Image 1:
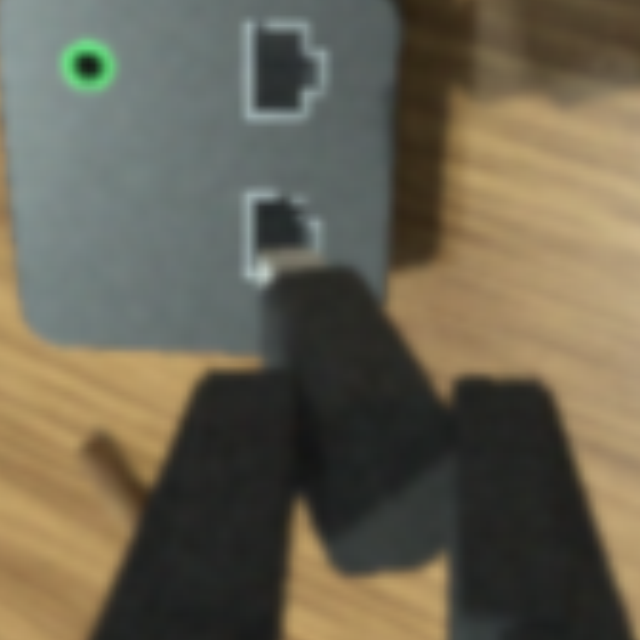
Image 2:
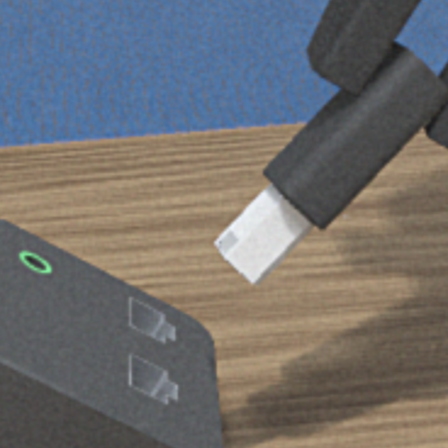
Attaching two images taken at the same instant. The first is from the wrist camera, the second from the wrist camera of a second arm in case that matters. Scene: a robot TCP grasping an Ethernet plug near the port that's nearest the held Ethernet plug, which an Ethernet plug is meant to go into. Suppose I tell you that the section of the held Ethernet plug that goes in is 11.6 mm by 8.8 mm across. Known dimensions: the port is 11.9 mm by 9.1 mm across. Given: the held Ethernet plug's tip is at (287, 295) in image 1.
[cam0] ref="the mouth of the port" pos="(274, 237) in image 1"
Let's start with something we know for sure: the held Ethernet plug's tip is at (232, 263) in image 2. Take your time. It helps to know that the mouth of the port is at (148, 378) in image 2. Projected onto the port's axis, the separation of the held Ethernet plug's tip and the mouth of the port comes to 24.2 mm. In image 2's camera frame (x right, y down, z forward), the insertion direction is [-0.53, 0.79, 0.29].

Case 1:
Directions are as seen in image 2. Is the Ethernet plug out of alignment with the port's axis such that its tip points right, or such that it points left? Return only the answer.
left
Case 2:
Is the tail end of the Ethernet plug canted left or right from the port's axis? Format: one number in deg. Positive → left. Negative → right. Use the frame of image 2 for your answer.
-11
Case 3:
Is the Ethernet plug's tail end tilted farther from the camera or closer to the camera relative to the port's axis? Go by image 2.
farther
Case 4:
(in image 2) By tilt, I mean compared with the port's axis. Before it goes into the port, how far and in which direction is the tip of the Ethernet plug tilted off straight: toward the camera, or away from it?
14° toward the camera
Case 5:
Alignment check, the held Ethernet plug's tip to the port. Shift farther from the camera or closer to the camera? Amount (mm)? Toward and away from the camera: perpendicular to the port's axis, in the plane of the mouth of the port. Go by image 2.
closer, 6.8 mm
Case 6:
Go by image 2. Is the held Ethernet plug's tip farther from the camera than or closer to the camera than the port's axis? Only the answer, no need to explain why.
farther
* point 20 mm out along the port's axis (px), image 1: (263, 319)
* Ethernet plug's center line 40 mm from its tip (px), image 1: (367, 448)
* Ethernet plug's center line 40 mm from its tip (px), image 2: (389, 98)
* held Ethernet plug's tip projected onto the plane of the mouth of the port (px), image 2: (163, 370)
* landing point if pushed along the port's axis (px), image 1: (299, 197)
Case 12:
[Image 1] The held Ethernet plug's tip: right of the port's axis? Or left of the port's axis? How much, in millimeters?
right, 2.5 mm
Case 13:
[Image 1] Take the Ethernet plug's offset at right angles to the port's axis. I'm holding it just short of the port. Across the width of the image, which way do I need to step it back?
To the left.
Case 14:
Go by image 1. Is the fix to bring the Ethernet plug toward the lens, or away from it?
Away from the lens, 6.5 mm.
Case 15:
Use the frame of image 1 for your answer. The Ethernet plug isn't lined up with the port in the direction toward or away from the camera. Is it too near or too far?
Too near
